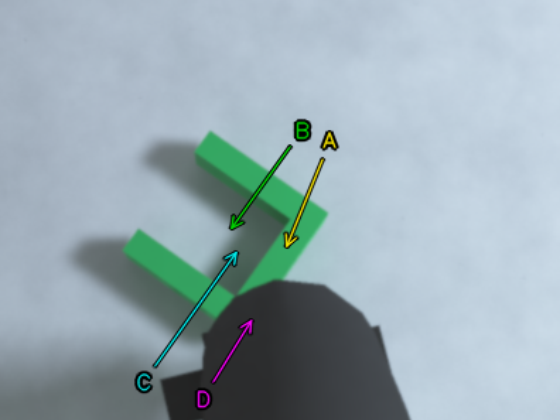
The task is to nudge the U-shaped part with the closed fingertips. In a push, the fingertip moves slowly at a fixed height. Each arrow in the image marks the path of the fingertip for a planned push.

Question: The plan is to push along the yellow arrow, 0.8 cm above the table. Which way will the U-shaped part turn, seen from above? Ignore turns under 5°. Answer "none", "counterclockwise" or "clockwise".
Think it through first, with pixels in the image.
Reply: The push goes from (322, 159) to (286, 246).
In the image, it goes mostly down.
The center of mass is at (237, 244).
The push's line passes right of the center of mass.
Pushing down, right of the center of mass, turns it clockwise.
Answer: clockwise
